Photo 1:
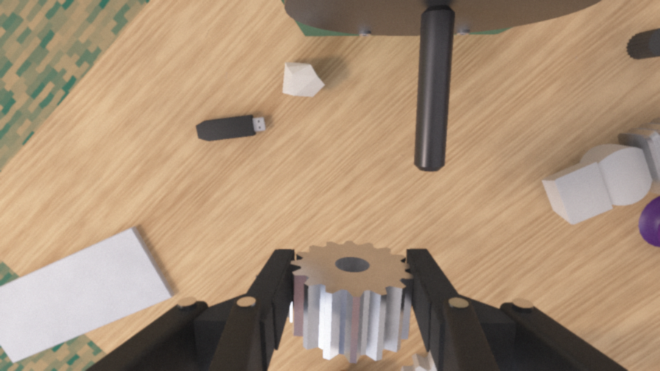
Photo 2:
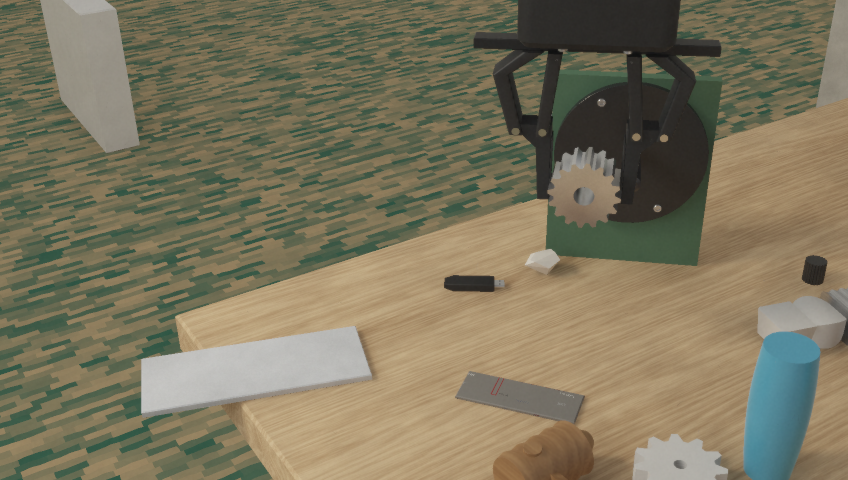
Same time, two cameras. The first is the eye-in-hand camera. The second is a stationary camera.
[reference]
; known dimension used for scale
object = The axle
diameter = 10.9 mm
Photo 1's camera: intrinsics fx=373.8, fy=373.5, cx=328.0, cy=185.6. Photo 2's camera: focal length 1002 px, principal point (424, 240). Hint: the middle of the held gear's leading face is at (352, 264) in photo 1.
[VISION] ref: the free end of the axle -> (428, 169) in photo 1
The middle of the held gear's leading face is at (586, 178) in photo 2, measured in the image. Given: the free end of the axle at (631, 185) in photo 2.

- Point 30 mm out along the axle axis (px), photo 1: (424, 247)
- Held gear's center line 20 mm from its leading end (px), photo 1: (349, 316)
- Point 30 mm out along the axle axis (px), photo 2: (631, 208)
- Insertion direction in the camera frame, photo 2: [0.18, -0.49, 0.85]
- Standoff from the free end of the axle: 29.4 mm
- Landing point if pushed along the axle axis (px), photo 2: (588, 157)
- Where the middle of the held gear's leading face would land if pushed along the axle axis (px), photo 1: (353, 179)

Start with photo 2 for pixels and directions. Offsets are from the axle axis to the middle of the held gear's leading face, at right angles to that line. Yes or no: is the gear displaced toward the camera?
Yes

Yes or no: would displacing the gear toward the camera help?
No

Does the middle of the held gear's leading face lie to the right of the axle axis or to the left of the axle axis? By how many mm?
Left, 26.9 mm

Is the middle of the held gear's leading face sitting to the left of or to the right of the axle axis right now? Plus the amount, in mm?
Left, 26.9 mm

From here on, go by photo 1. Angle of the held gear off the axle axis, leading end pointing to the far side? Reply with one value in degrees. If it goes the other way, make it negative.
-1
